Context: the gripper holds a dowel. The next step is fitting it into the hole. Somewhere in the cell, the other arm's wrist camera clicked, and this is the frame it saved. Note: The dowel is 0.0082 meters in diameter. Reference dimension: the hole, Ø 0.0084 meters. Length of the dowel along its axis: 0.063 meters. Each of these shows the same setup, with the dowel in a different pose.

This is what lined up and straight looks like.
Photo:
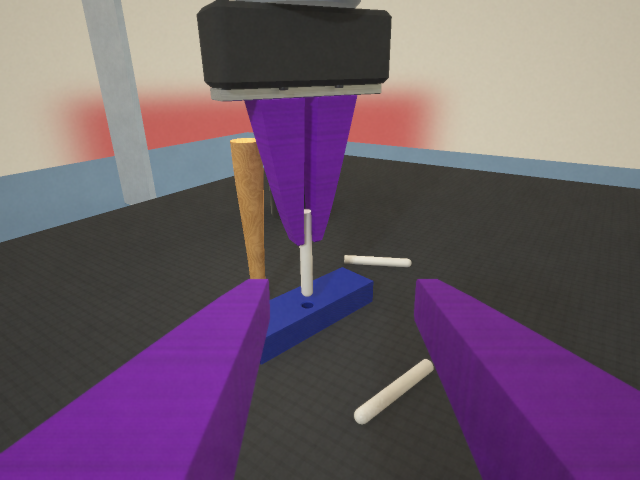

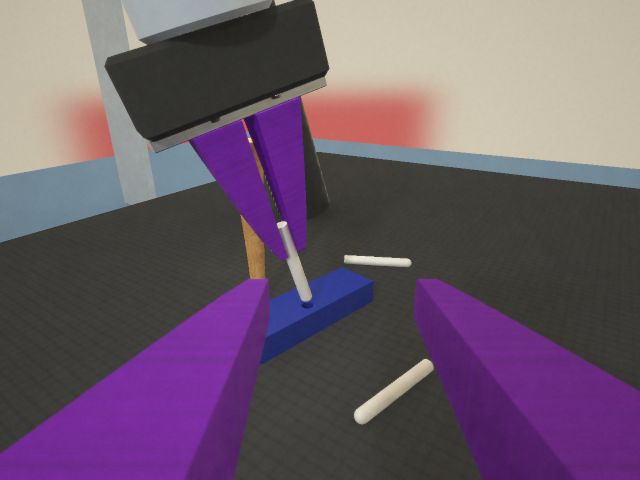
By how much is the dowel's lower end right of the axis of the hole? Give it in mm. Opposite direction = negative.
0.0

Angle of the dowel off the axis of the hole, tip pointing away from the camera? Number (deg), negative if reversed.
7.9

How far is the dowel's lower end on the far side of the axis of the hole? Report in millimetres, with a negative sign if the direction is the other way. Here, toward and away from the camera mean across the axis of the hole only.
-1.5
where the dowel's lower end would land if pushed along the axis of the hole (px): (307, 305)
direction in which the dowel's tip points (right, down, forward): [0.25, 0.82, 0.51]

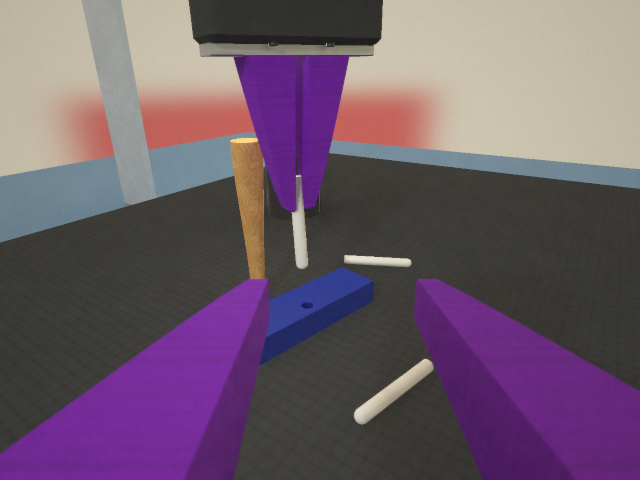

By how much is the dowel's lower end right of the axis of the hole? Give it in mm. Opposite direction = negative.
-2.8

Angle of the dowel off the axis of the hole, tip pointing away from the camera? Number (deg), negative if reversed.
-8.1

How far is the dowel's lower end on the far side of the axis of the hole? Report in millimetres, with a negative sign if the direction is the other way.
-0.5
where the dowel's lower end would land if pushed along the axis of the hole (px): (303, 305)
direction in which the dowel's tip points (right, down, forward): [0.06, 0.96, 0.26]

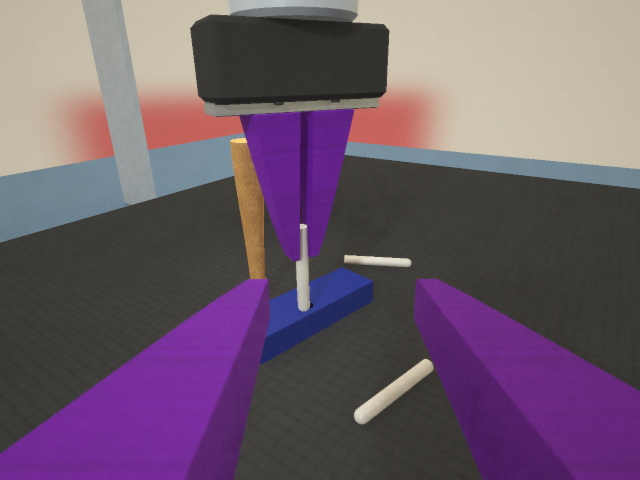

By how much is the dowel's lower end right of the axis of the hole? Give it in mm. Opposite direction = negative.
-2.6

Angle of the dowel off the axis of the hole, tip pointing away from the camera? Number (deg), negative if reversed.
0.6

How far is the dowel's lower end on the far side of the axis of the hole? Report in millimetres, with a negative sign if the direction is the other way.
-7.8
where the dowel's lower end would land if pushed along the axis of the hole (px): (304, 310)
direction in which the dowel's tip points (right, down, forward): [0.02, 0.92, 0.40]

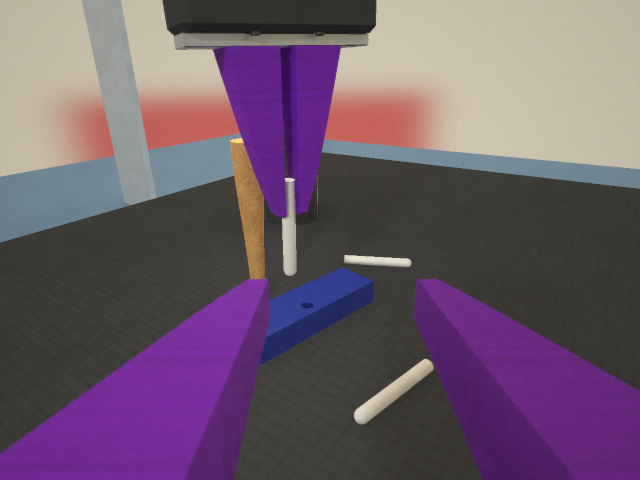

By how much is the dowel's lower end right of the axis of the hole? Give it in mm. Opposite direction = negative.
-10.9

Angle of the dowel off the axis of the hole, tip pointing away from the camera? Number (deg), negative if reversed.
0.0

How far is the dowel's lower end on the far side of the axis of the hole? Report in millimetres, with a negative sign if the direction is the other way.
-15.2
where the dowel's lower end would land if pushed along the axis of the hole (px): (292, 317)
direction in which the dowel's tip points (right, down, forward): [-0.01, 0.92, 0.39]

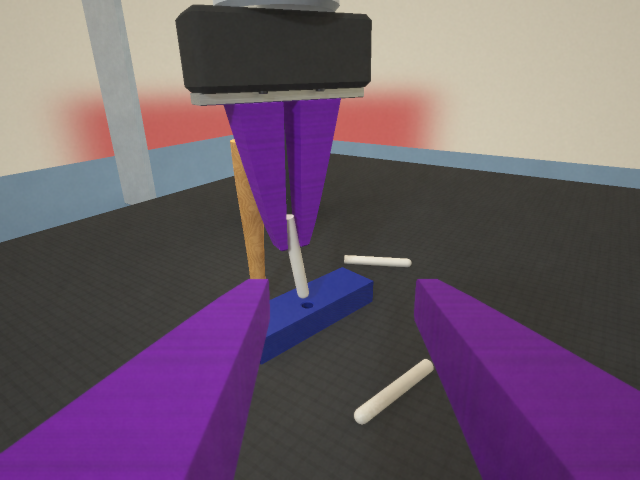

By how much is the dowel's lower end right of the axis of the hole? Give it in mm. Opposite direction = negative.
-2.3

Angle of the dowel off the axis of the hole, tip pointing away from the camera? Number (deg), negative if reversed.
3.9

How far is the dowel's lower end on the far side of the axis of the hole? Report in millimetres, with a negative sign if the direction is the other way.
0.7
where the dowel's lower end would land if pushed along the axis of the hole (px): (304, 304)
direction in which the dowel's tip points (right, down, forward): [0.15, 0.88, 0.45]

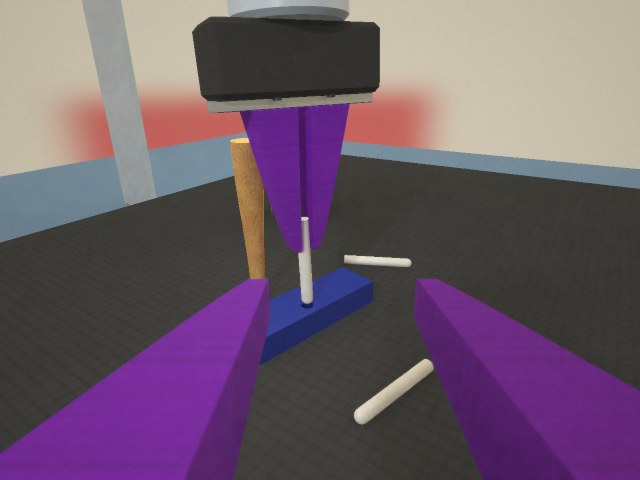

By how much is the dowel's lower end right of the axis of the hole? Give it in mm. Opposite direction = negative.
0.0

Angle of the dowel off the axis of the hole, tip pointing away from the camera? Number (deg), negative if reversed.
-2.5

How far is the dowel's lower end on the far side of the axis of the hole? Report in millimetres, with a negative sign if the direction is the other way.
-0.1
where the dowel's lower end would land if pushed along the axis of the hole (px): (307, 304)
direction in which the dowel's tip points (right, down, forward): [0.05, 0.94, 0.35]
